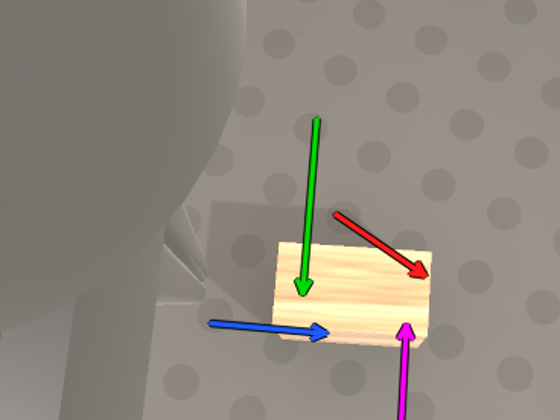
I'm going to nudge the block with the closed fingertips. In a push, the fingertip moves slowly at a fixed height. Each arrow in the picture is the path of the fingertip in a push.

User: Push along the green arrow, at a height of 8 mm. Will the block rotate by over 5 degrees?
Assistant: Yes
